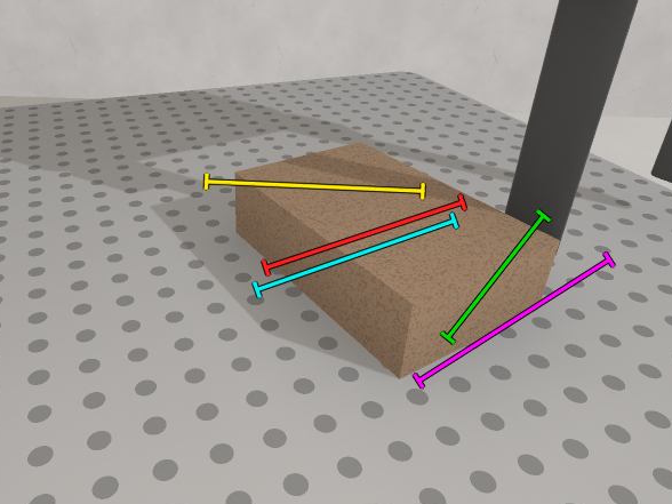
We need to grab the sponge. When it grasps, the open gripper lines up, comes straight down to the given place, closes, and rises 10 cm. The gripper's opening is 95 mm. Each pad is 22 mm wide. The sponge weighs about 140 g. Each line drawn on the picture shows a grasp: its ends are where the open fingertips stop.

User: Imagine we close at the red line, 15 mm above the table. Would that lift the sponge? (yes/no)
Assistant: yes
